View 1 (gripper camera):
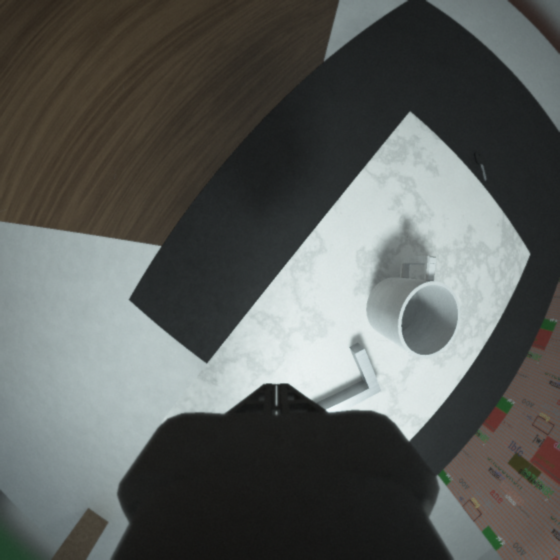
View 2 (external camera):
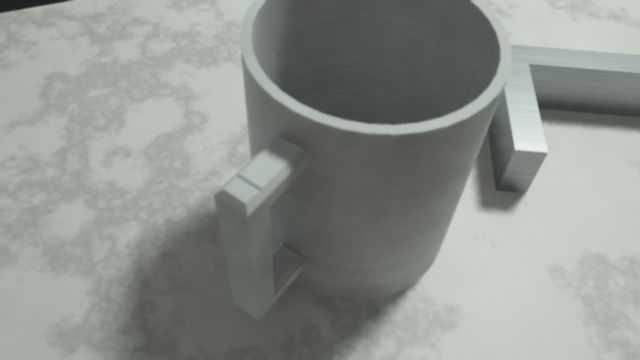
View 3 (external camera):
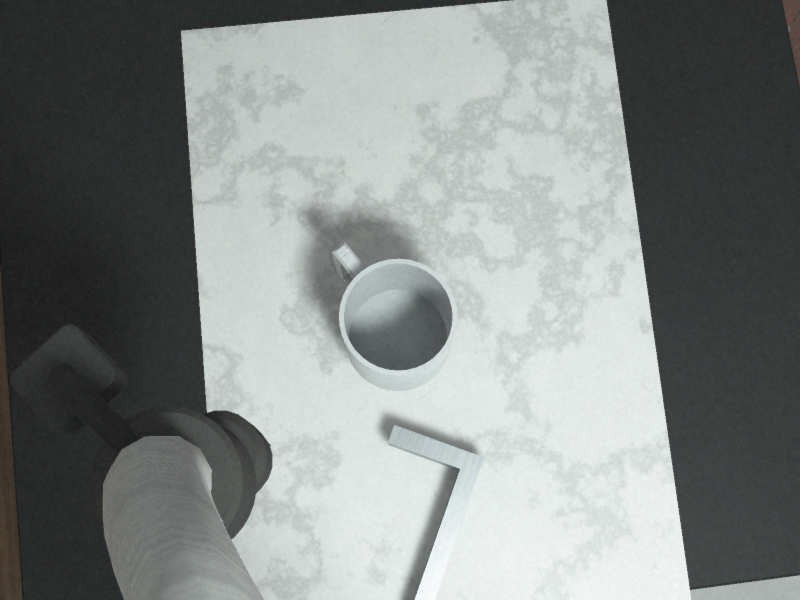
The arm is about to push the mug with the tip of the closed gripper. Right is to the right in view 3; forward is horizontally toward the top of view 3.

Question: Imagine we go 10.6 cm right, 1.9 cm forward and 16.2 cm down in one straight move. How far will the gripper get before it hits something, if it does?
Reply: All the way
